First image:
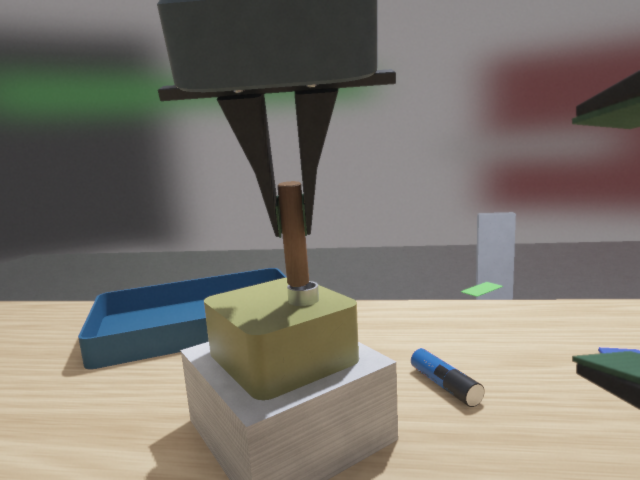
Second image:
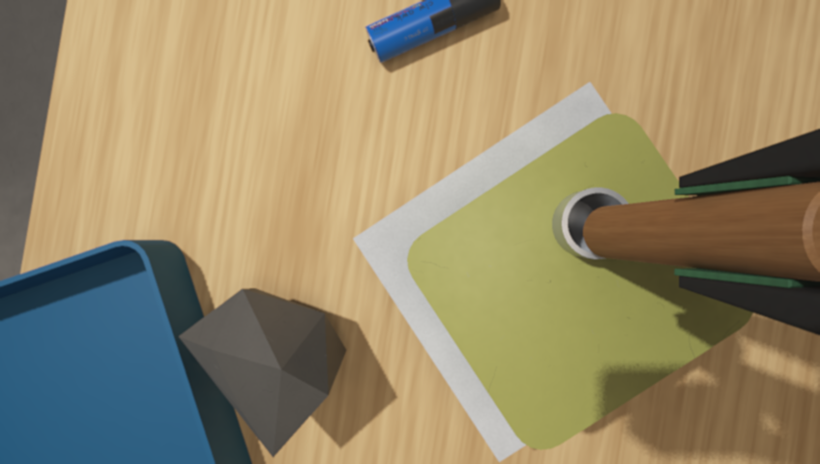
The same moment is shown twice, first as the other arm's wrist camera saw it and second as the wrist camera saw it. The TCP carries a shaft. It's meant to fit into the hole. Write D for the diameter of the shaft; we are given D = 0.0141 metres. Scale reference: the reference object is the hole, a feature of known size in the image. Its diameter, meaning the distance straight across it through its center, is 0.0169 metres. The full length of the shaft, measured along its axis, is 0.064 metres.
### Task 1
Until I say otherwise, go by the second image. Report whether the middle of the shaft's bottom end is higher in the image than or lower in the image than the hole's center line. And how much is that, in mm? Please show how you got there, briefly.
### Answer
Tip at x=606, y=232, hole at x=598, y=223
Gap along the axis ≈ 2.6 mm
Pushed straight in, it lands at x=603, y=232
Its miss has a component of 9.3 px down in the image
Scale that way ≈ 3.61 px/mm
Offset = 9.3 / 3.61 = 2.6 mm
=> lower, 2.6 mm

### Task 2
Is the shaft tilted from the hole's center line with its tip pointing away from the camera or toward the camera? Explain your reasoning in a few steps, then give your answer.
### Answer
If it were straight, the shaft would be seen about 21° from end-on
It's seen about 28° from end-on
Its back end leans 28 - 21 = 7° away from the camera, so its tip points toward the camera
=> toward

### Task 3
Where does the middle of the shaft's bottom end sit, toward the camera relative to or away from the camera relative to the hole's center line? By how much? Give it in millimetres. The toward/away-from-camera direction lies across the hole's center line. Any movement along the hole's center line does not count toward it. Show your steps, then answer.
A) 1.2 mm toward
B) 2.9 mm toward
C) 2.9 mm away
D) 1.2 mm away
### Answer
The second image: tip at x=606, y=232, hole at x=598, y=223
The first image: tip at x=298, y=282, hole at x=302, y=285
Let g be the gap along the axis, d the offset away from the second image's camera, and s the offset downward in the second image
s ≈ 2.6 mm
In the second image it looks 2.0 mm out along the axis: 0.35 g + 0.94 d - 0.03 s = 2.0
In the first image it looks 2.1 mm out along the axis: 0.95 g - 0.31 d = 2.1
Solving: g = 2.6 mm, d = 1.2 mm
=> D

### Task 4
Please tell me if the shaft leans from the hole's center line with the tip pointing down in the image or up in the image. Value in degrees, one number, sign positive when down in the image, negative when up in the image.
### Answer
-1
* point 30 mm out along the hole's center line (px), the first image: x=299, y=239
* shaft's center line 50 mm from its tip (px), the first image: x=291, y=206
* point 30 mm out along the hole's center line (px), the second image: x=651, y=218
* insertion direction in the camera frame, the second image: [0.04, 0.01, 1.00]
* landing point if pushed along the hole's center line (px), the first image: x=298, y=286

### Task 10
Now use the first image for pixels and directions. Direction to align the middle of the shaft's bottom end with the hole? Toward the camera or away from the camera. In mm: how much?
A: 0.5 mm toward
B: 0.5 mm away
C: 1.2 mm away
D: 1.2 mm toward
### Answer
C

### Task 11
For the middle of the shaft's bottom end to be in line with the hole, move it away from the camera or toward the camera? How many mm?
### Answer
away, 1.2 mm
